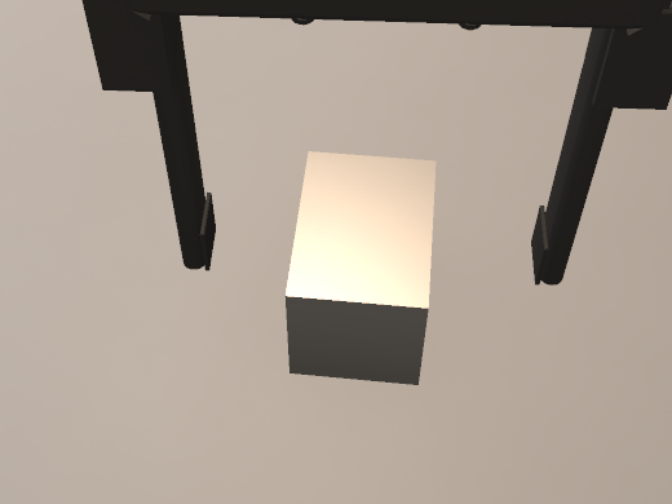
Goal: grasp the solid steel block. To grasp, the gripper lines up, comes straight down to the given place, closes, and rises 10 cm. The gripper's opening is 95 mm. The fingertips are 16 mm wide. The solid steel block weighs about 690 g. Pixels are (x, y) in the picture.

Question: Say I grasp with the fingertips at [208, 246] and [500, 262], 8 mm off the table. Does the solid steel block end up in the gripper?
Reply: Yes
